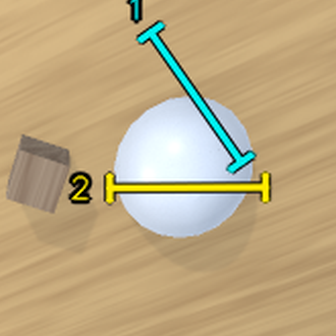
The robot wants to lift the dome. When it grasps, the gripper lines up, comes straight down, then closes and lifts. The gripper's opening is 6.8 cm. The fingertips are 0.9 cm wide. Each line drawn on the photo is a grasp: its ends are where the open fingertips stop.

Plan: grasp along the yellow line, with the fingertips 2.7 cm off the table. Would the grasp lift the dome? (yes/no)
no
